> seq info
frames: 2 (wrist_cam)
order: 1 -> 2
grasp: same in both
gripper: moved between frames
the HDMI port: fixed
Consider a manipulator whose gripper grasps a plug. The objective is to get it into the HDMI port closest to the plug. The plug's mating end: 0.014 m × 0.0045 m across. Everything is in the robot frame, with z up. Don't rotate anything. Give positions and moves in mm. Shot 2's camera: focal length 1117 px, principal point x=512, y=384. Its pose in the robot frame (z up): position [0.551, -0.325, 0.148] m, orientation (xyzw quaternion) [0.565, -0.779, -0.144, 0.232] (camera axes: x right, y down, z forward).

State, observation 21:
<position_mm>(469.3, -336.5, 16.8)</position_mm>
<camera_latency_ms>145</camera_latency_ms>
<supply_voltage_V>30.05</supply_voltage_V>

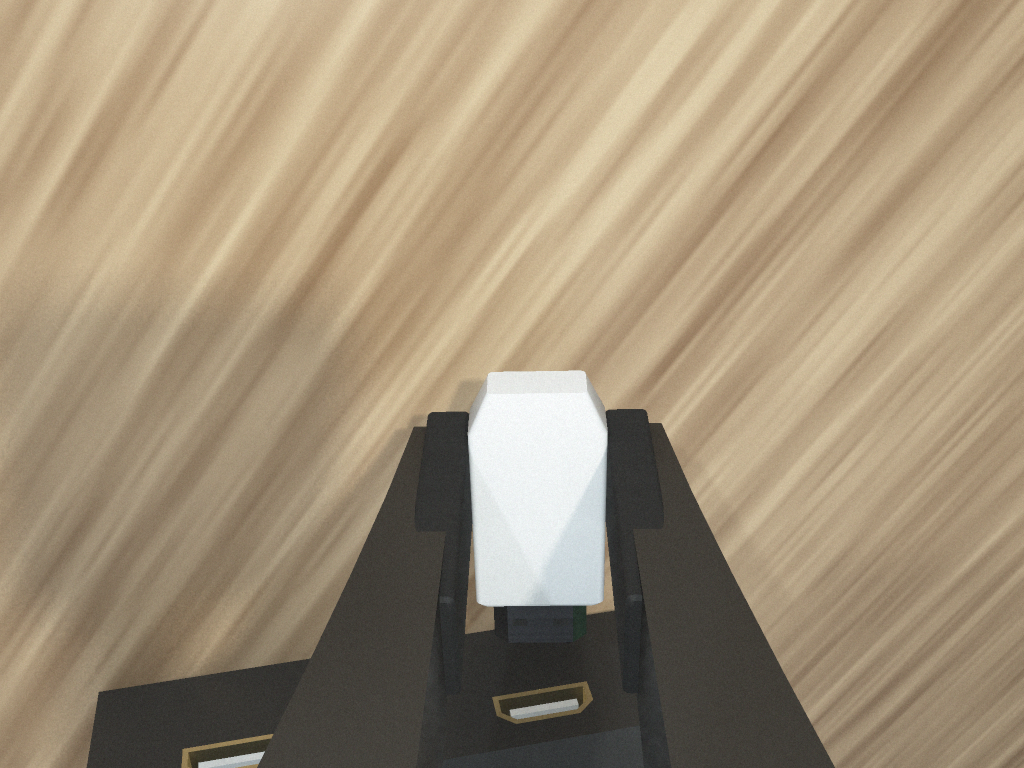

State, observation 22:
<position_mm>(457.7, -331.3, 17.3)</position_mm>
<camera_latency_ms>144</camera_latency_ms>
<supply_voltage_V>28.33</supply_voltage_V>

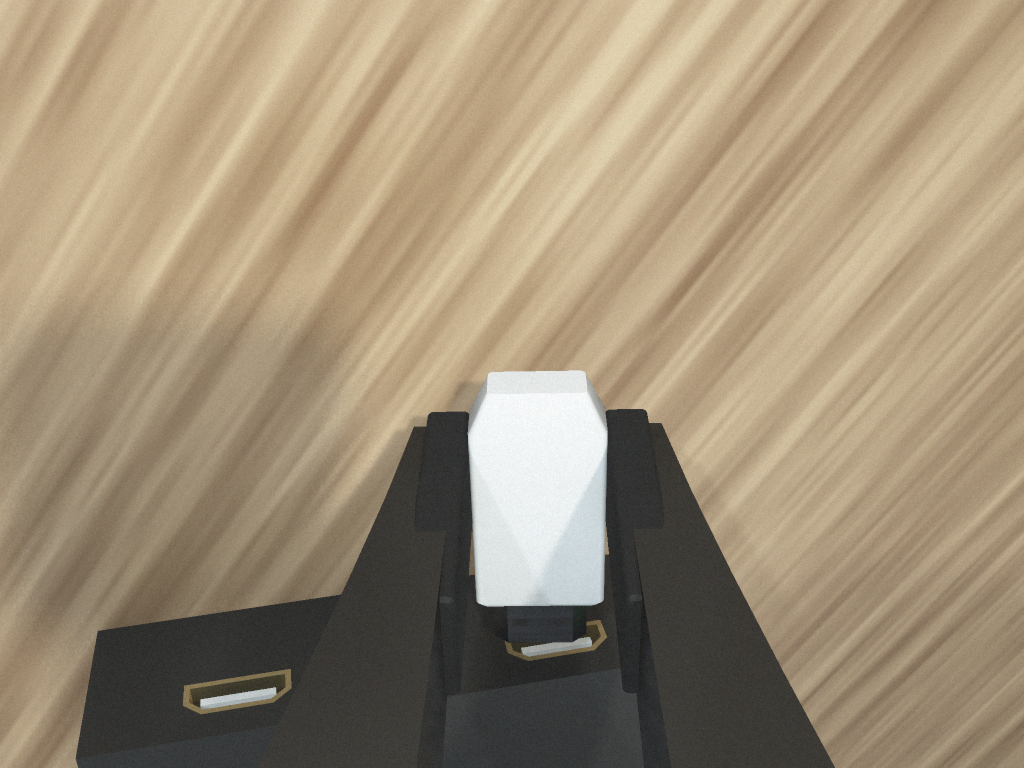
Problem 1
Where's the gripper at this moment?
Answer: (457.7, -331.3, 17.3)
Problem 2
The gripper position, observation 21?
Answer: (469.3, -336.5, 16.8)
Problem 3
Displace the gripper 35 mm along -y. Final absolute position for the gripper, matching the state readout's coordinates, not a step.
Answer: (457.7, -366.3, 17.3)
